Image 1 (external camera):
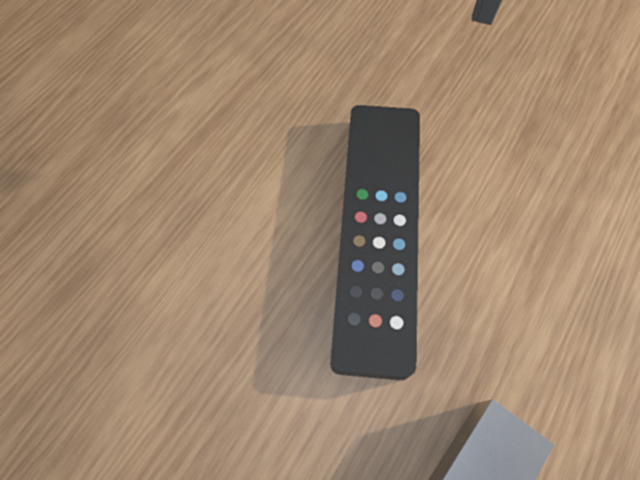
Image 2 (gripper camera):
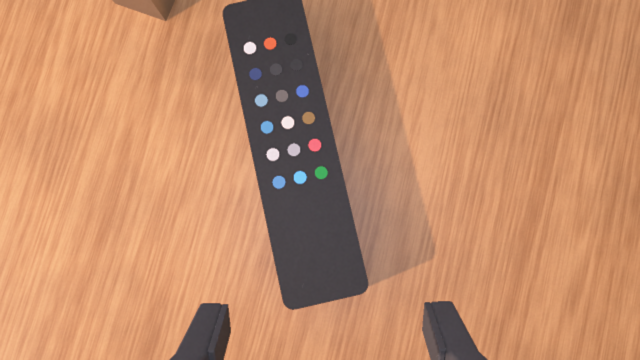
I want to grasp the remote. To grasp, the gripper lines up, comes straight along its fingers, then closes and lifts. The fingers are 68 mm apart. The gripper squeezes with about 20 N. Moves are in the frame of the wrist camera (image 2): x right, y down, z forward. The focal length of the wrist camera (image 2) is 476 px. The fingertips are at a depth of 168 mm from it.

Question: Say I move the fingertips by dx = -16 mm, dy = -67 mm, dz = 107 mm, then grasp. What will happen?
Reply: It's held firmly, and lifts cleanly.

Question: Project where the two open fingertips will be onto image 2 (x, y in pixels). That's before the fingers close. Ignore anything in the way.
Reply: (237, 148) and (355, 146)

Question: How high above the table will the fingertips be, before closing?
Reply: 11 mm
